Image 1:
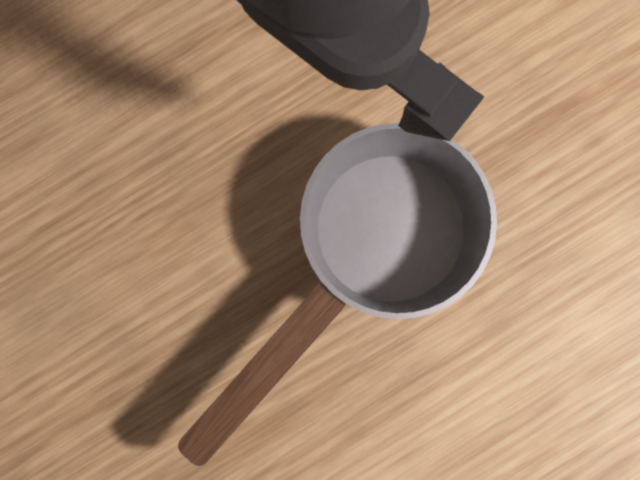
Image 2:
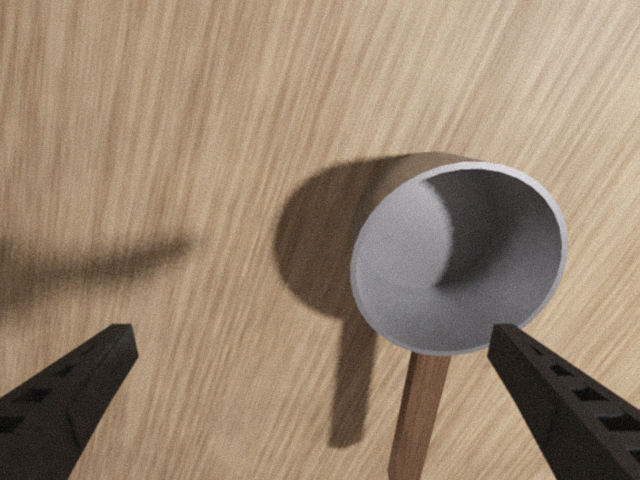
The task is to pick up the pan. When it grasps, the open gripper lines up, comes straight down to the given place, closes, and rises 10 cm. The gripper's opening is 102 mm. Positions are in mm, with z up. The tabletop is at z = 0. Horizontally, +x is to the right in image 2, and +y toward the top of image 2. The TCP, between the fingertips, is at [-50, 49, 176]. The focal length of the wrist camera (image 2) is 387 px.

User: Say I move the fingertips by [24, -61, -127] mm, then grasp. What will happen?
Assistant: It swings in the fingers, since they grip too far from its center of mass.

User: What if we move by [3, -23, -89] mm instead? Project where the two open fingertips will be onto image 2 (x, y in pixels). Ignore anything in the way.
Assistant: [222, 269] and [418, 270]

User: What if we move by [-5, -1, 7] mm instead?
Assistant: [106, 359] and [480, 359]
